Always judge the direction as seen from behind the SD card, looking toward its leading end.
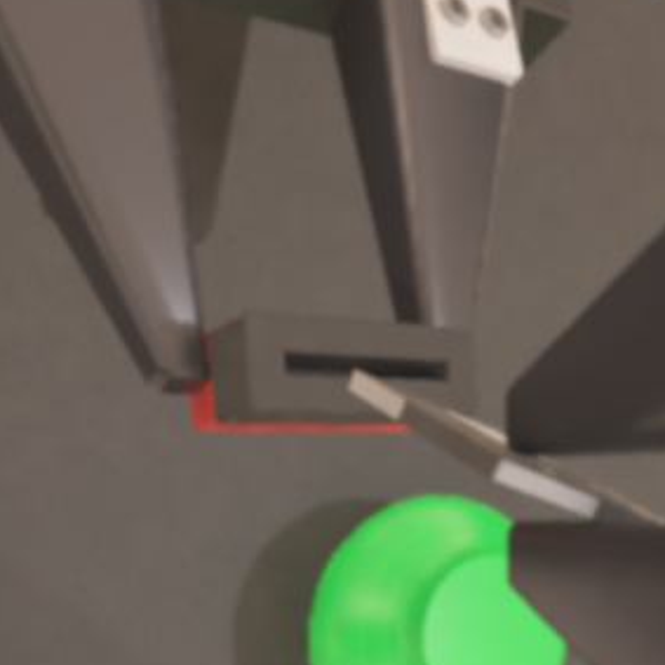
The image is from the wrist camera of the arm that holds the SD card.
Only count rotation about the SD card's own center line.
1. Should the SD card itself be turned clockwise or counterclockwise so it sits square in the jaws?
counterclockwise
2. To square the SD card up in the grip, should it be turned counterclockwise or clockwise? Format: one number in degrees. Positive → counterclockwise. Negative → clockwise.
18
